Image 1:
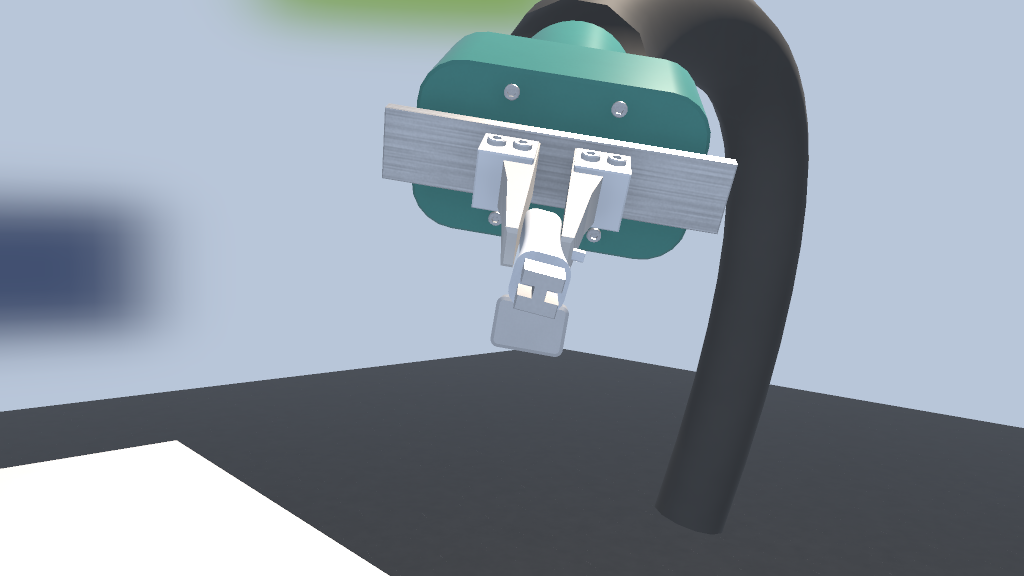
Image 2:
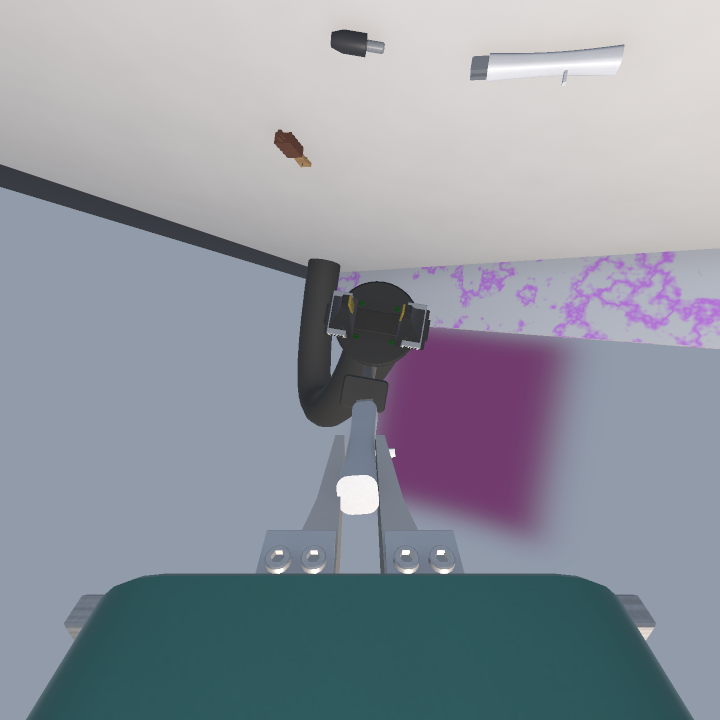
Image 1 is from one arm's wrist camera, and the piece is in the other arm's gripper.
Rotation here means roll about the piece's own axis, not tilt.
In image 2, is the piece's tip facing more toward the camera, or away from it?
Away

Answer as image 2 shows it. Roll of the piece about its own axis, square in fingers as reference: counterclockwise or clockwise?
Counterclockwise
